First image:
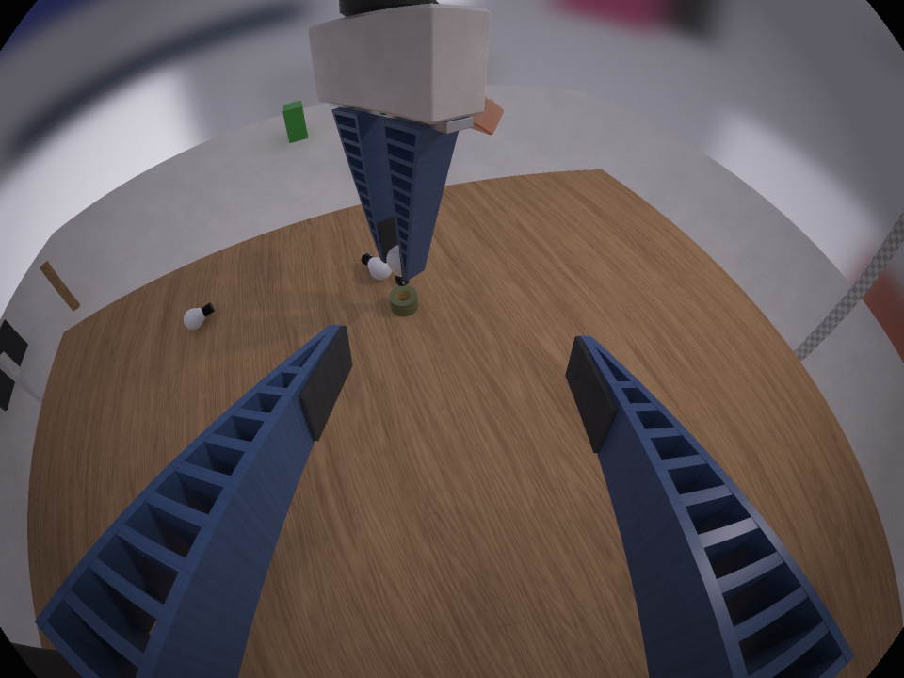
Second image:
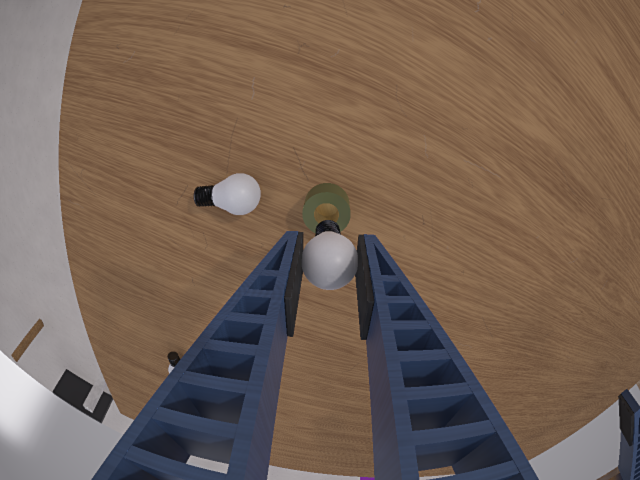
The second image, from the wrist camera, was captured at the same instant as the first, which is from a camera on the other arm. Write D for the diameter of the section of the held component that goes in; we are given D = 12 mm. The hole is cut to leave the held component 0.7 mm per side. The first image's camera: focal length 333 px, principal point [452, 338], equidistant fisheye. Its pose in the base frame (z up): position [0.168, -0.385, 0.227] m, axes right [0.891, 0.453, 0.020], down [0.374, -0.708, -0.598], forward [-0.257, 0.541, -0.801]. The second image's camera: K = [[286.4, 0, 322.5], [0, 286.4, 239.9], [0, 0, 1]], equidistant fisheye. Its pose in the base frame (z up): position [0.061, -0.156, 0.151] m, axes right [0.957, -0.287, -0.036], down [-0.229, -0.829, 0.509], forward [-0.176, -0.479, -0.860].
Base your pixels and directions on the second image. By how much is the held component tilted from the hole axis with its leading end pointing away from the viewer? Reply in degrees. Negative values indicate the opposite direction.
+1
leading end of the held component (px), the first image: [402, 281]
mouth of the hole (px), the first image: [403, 295]
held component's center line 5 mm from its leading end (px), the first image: [402, 277]
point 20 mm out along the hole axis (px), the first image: [401, 278]
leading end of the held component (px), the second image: [327, 230]
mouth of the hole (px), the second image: [326, 214]
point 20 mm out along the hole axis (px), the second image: [325, 233]
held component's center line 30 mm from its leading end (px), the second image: [330, 267]
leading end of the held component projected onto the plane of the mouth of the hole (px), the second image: [328, 214]
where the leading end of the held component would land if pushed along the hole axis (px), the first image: [403, 295]
